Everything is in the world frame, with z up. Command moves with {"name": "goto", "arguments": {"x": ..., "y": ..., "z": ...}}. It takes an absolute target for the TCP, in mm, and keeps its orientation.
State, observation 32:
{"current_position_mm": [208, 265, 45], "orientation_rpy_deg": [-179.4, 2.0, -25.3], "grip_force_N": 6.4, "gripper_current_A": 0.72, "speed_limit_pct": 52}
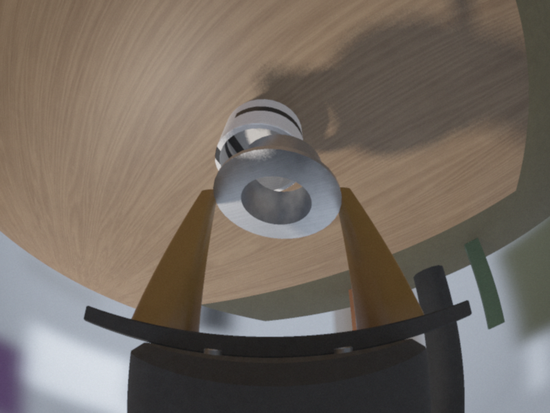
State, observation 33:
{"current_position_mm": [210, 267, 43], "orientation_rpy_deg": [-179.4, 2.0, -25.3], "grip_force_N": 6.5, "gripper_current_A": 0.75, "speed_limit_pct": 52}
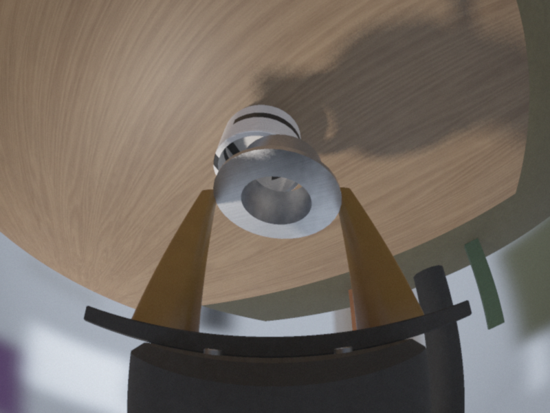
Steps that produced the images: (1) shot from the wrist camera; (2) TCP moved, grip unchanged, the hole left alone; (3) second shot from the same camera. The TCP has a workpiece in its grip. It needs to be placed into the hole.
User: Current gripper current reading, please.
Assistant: 0.75 A
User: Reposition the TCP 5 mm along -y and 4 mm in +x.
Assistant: {"name": "goto", "arguments": {"x": 214, "y": 262, "z": 43}}
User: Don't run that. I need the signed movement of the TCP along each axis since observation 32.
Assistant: [2, 2, -2]
